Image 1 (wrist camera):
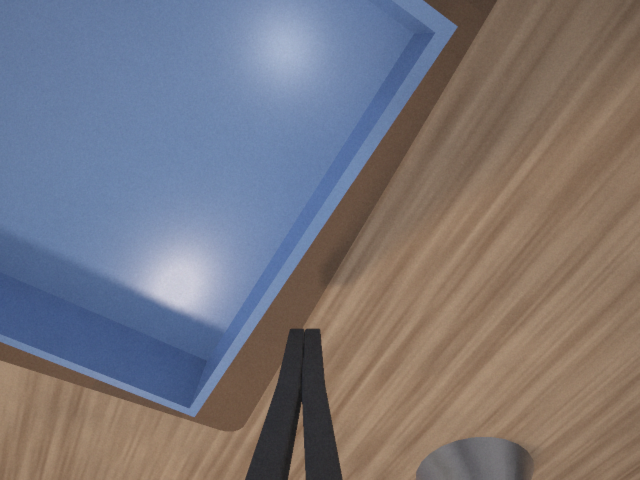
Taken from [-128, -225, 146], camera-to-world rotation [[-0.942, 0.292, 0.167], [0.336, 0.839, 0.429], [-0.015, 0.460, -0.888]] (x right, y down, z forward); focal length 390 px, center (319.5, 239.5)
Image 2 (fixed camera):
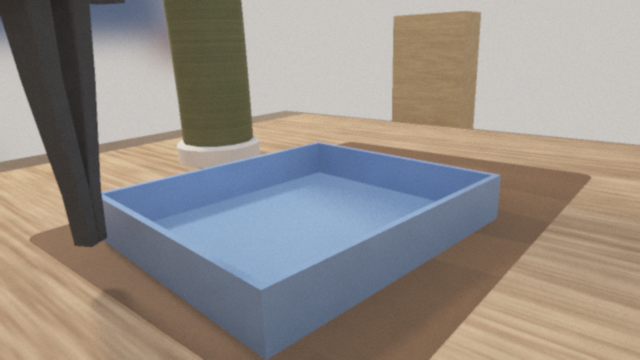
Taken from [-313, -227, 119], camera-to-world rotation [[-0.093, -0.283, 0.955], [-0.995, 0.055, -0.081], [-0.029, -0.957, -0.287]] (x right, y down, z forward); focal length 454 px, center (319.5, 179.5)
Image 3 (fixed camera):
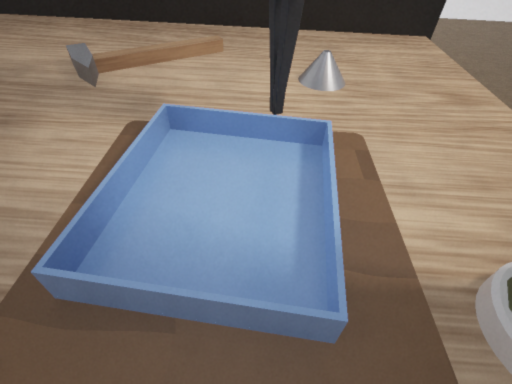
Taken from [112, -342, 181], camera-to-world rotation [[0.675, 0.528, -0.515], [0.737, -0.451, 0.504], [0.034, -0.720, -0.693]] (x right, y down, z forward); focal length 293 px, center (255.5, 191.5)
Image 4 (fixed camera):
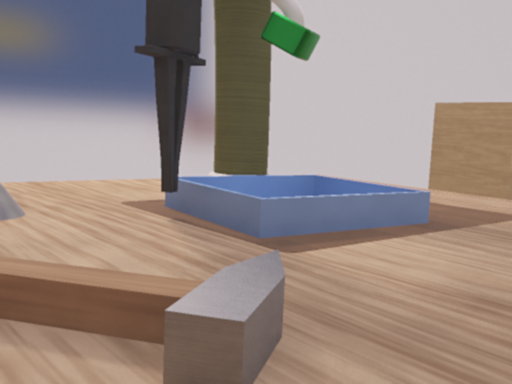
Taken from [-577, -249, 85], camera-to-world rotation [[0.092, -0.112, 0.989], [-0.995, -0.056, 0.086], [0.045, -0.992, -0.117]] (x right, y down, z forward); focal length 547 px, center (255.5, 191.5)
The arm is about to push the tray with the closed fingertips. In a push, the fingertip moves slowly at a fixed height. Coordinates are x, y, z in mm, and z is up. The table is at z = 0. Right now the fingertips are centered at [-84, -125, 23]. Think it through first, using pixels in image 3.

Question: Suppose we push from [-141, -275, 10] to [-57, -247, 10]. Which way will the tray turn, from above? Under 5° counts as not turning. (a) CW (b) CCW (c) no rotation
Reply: Center of mass: [225, 195]
Path: [123, 149] to [197, 181]
Looking along the push, its line passes 1 mm left of the center of mass.
That leaves almost no lever to turn it.
Answer: c
